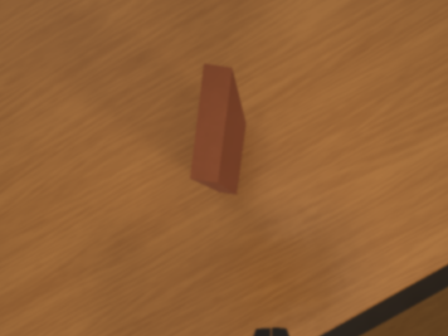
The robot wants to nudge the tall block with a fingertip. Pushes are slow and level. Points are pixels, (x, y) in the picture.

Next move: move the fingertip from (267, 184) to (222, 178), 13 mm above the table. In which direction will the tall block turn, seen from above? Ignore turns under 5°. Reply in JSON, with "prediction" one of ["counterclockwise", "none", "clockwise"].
{"prediction": "clockwise"}
